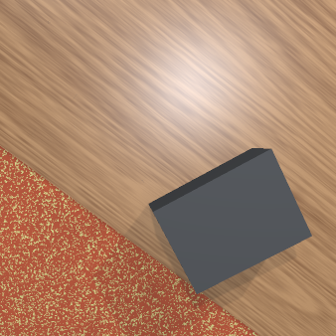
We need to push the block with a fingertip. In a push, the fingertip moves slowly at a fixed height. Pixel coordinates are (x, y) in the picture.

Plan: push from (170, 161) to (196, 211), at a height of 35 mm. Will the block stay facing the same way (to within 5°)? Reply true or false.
false
